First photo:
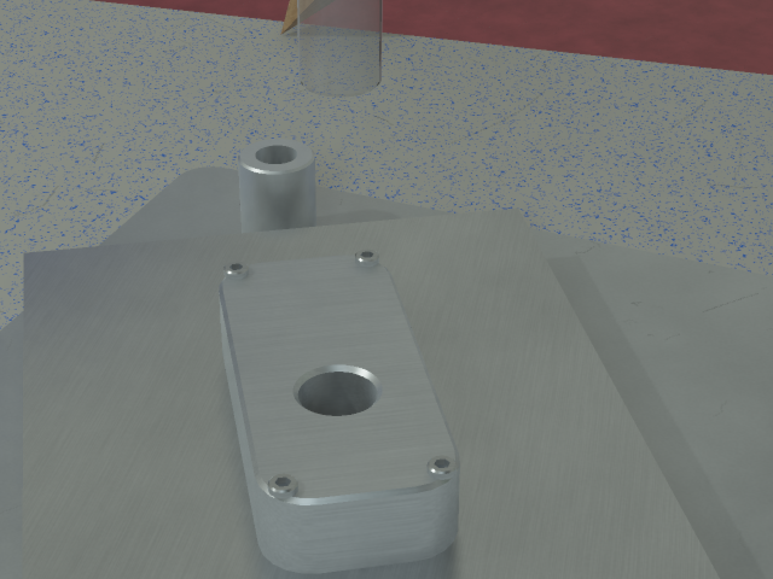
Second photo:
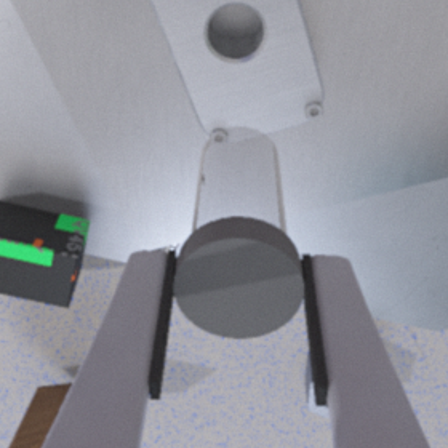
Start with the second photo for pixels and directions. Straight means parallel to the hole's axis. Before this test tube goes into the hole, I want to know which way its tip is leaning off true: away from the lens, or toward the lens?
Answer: Away from the lens
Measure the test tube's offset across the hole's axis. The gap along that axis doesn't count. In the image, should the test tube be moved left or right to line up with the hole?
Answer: Left
